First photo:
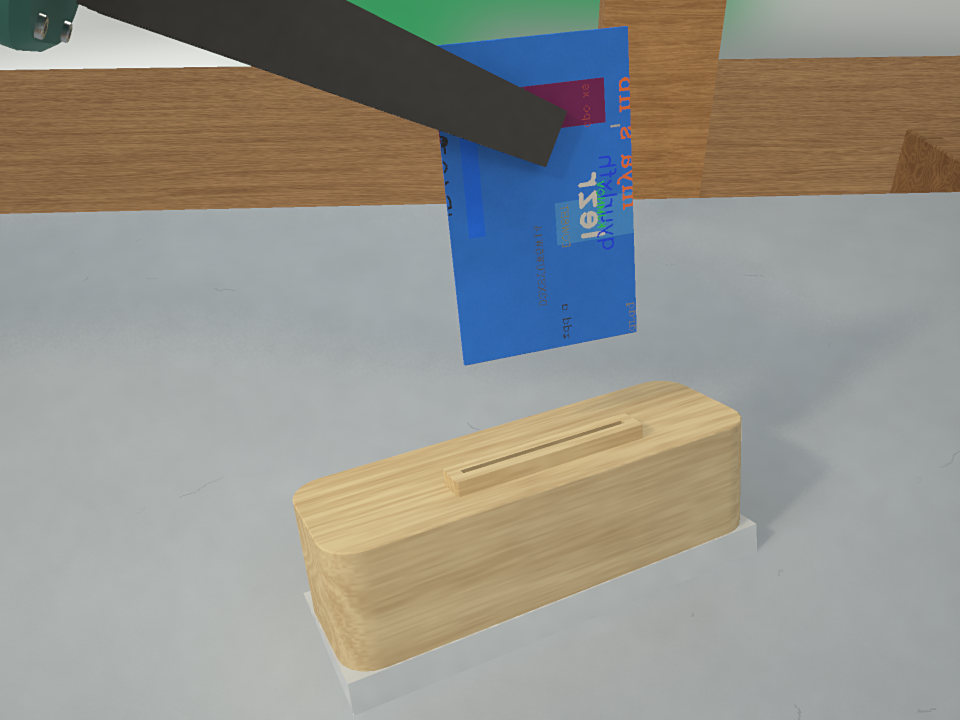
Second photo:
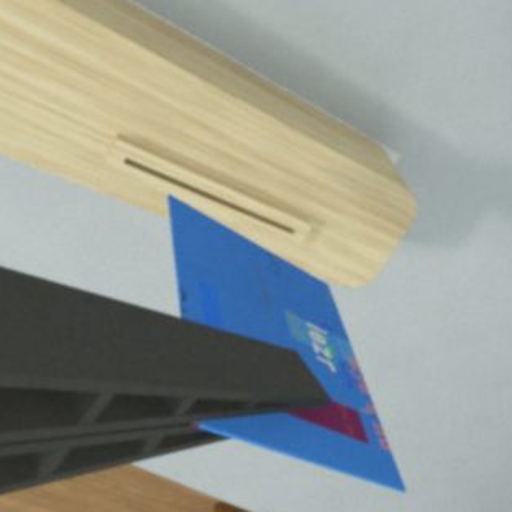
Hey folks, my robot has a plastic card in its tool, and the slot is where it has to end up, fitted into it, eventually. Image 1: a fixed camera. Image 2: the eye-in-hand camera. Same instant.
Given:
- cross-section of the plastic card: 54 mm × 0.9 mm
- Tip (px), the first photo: [552, 348]
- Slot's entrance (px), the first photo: [545, 445]
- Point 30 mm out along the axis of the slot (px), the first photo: [538, 351]
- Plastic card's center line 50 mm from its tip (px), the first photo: [540, 176]
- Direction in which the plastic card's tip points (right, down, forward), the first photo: [0.09, 0.93, 0.36]
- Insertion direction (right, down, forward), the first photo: [0.09, 0.93, 0.36]
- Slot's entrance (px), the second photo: [217, 199]
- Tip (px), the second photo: [255, 244]
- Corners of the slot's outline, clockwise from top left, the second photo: [127, 157], [295, 230], [293, 235], [124, 163]
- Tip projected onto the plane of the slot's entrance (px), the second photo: [243, 197]
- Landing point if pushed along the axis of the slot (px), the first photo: [558, 434]
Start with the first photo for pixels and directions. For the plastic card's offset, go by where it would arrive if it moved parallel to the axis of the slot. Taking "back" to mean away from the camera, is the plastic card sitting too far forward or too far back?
too far back
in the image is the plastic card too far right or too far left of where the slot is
too far right
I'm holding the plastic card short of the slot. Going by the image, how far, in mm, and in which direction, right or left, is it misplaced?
4.0 mm, right
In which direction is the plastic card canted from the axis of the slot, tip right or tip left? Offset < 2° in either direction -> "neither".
neither
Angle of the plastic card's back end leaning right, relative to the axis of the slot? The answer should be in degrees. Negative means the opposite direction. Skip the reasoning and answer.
0
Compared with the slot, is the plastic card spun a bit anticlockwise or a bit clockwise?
clockwise
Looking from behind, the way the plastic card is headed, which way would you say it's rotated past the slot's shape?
Clockwise.
